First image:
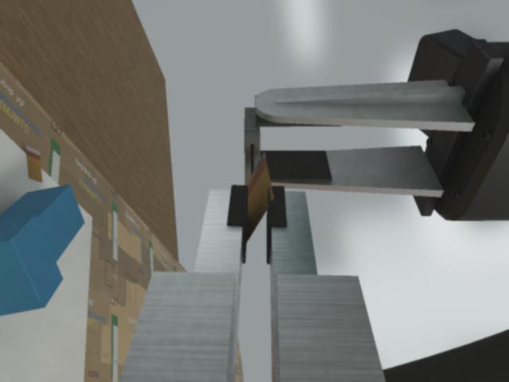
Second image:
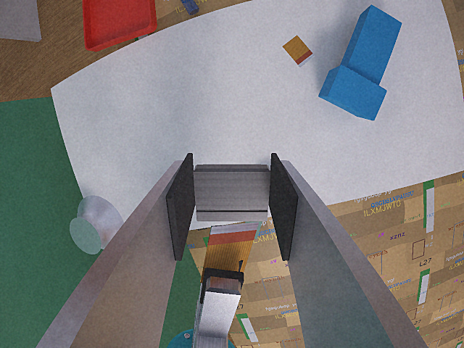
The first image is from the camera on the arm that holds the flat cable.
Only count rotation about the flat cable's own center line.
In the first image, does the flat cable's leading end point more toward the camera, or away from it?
Away
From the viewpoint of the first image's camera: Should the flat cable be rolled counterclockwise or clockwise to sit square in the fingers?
Counterclockwise
